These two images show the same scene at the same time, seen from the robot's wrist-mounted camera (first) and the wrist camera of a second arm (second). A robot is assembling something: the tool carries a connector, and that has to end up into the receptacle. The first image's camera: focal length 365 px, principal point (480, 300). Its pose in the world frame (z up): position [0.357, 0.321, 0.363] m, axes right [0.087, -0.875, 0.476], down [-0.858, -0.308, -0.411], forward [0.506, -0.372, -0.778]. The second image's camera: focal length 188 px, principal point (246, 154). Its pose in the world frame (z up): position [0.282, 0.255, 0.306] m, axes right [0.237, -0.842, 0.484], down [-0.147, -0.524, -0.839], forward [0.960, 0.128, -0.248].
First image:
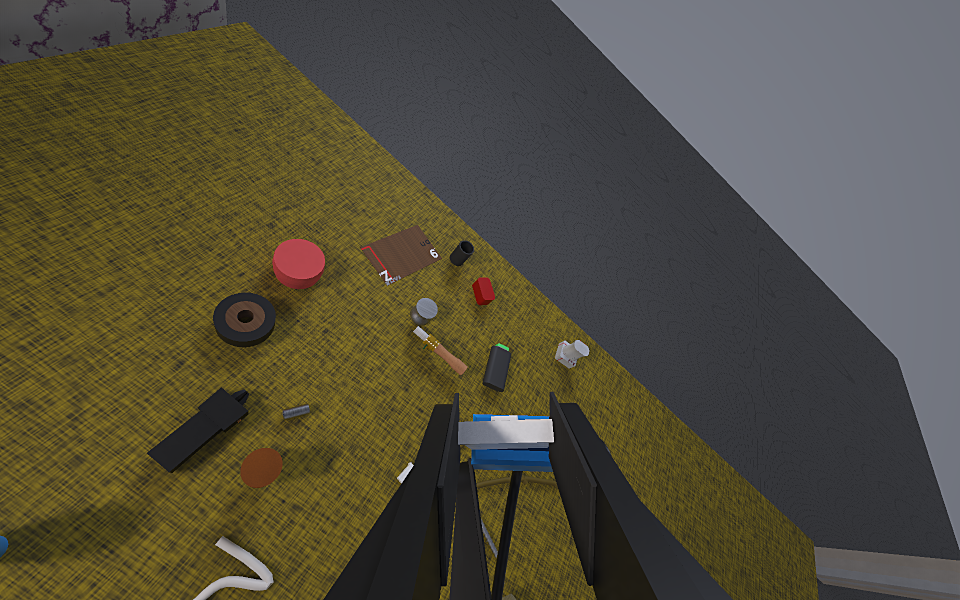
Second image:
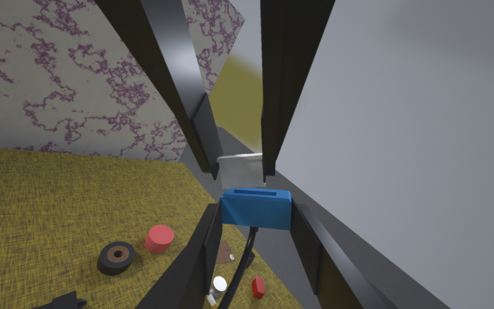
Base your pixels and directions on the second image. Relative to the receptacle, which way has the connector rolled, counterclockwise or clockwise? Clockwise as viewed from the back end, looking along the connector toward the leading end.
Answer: Counterclockwise
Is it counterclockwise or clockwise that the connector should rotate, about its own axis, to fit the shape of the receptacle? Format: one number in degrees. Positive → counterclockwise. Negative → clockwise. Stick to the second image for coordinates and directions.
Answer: -2
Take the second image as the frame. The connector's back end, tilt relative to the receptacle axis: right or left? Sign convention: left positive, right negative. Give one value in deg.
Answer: 7
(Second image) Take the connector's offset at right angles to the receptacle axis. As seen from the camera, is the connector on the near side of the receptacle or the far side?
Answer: far
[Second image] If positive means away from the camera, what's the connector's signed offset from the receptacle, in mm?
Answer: +1 mm
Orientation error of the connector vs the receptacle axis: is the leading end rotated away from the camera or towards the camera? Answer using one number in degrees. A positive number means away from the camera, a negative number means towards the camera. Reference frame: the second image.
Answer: 2
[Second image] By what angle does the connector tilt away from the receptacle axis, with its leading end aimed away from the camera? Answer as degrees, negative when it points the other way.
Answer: 2
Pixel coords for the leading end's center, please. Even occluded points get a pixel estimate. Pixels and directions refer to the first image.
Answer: (508, 439)
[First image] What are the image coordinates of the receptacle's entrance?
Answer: (526, 441)
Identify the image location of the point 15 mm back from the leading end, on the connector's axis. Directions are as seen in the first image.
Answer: (505, 432)
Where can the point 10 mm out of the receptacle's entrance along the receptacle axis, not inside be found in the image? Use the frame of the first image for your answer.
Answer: (530, 435)
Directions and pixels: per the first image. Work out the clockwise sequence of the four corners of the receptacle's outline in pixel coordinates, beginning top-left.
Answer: (488, 431), (564, 433), (566, 451), (488, 449)
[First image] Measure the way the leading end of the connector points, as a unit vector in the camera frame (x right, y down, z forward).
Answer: [0.13, 0.46, 0.88]
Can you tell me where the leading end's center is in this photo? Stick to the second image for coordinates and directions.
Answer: (244, 186)
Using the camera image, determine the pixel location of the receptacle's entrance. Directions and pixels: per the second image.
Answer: (254, 192)
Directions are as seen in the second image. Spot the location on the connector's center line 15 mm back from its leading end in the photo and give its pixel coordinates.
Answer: (240, 159)
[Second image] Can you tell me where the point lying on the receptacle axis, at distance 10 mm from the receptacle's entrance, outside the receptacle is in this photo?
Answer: (254, 174)
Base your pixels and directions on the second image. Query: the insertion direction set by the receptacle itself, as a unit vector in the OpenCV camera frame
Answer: [0.00, 0.99, 0.15]
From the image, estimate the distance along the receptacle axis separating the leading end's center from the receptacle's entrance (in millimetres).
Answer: 3 mm
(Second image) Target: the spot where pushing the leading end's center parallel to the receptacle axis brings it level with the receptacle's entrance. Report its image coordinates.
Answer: (244, 191)
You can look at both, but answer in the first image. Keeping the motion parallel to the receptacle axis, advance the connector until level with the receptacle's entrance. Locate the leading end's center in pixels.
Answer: (508, 441)
